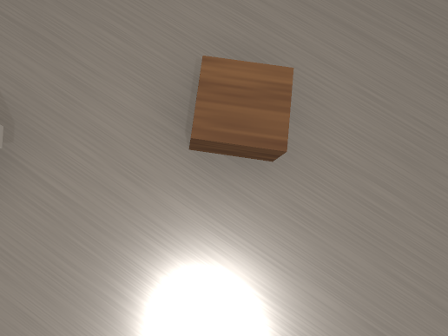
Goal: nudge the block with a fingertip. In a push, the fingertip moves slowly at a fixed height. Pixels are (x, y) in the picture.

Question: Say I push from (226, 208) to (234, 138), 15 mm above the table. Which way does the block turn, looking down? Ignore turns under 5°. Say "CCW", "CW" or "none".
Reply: none

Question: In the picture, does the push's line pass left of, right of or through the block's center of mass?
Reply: Through it

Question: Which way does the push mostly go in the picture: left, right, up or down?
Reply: up
